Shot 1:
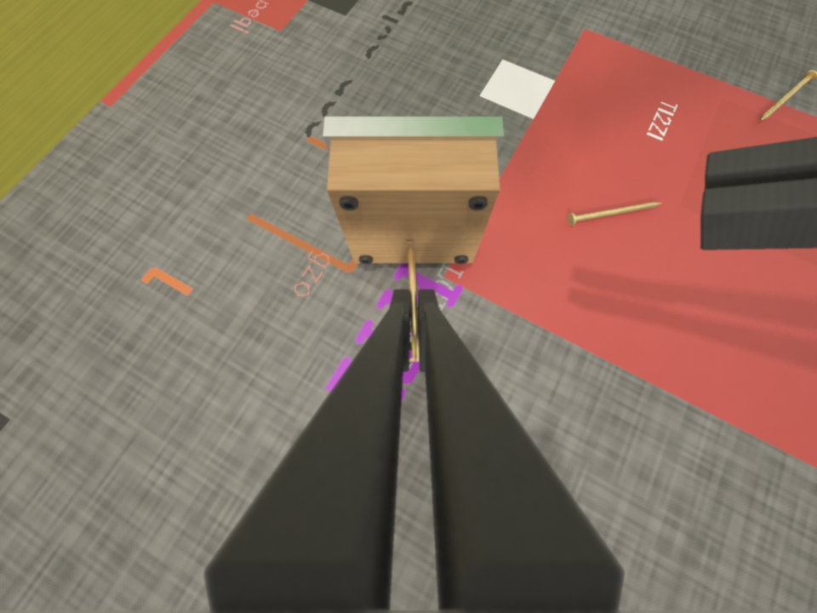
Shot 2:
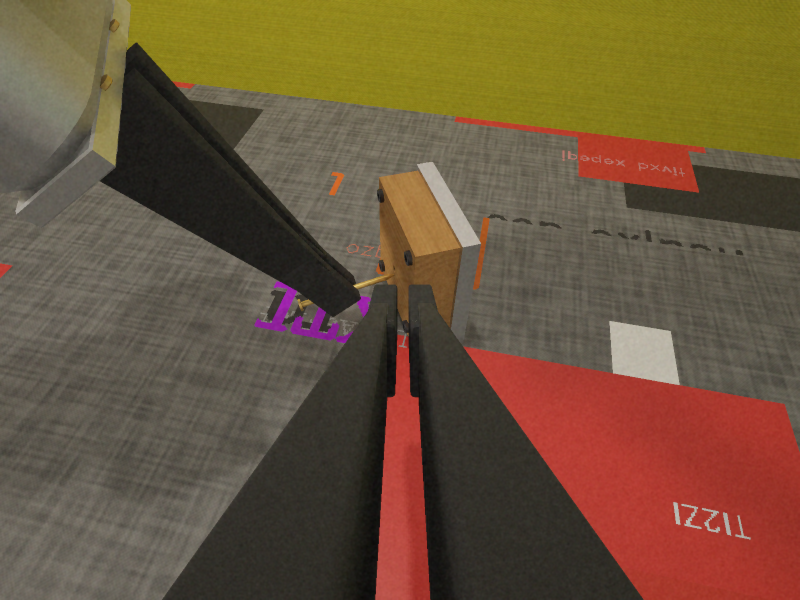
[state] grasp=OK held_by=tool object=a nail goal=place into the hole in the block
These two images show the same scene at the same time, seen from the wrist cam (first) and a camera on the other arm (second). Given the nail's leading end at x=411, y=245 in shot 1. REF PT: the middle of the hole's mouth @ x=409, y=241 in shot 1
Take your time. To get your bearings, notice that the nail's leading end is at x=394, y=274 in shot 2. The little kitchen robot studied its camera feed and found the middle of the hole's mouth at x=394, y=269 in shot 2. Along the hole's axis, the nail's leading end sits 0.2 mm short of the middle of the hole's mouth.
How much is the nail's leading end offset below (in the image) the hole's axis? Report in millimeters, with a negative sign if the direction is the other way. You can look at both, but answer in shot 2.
+2.5
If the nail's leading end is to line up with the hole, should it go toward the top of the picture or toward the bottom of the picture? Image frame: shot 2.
up
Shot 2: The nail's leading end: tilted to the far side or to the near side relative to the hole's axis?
near side
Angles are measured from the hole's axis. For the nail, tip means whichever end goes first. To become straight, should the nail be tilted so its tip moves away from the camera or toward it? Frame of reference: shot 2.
It should be tilted so its tip moves away from the camera.
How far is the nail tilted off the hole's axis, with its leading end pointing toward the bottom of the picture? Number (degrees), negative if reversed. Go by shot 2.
-6
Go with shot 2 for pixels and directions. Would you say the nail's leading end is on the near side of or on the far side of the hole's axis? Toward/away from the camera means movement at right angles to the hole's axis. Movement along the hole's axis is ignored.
far side
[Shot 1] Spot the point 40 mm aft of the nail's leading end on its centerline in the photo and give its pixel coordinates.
x=415, y=350
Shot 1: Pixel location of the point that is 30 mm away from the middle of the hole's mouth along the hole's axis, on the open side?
x=409, y=318
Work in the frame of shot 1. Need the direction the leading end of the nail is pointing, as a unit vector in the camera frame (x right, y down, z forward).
[-0.04, -0.98, 0.19]
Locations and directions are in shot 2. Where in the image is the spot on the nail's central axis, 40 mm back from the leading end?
x=307, y=302
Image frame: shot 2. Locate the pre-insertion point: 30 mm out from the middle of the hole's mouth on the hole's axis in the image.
x=327, y=282
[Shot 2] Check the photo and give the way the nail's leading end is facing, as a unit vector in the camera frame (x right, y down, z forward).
[0.94, -0.31, 0.15]
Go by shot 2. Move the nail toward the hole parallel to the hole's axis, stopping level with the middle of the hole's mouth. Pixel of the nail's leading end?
x=394, y=274
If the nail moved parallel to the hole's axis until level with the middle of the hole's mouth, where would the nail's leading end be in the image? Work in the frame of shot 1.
x=411, y=244
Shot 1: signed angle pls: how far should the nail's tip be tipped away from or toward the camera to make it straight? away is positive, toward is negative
+6°
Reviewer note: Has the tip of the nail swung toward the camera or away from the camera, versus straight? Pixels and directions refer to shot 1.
The tip has swung 6° toward the camera.
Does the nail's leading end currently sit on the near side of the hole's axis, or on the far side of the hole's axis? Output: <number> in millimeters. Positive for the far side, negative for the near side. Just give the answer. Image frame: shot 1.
+3.1
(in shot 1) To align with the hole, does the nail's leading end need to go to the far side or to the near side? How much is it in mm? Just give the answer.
near side, 3.1 mm
